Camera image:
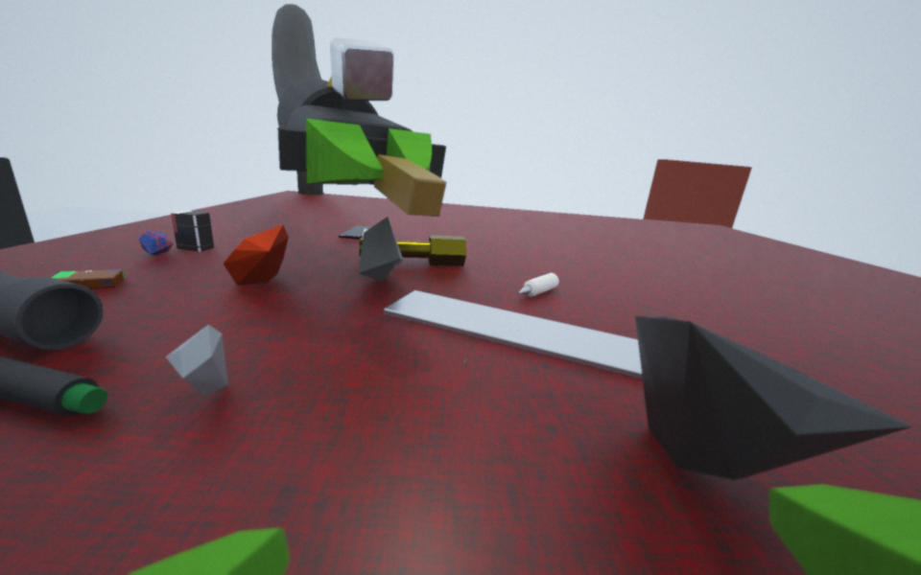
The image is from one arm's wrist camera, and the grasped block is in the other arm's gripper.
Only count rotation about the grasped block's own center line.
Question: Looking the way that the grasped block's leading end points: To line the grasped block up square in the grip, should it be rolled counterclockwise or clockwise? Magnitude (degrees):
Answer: Clockwise, 3.8°
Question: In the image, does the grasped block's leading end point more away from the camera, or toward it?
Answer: Toward
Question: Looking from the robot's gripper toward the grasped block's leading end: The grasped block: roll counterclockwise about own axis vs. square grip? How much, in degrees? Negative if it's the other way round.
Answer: +3.8
